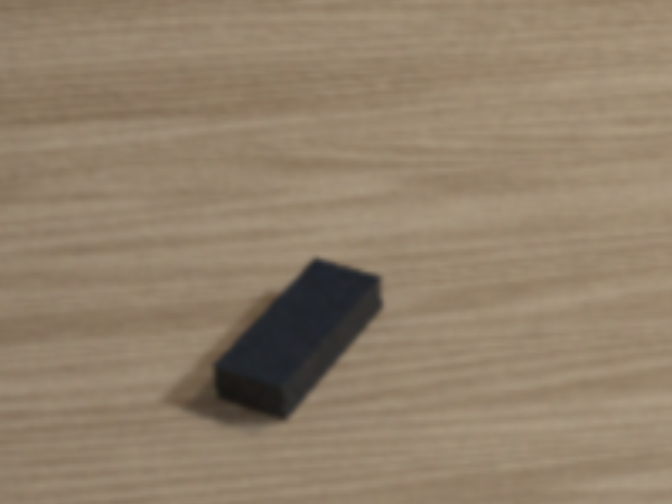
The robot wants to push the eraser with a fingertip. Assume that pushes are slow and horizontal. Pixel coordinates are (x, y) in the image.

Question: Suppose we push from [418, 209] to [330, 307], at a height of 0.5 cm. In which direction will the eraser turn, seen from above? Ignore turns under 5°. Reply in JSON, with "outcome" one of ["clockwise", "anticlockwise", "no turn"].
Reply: {"outcome": "no turn"}
